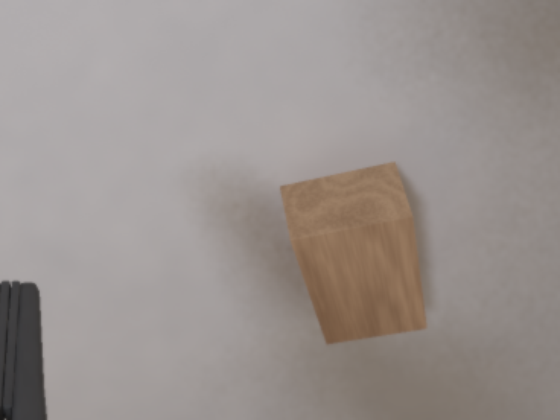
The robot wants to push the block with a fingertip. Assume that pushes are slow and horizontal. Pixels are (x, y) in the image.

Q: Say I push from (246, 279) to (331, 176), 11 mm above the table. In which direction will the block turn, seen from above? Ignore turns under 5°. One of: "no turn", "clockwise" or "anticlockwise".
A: clockwise
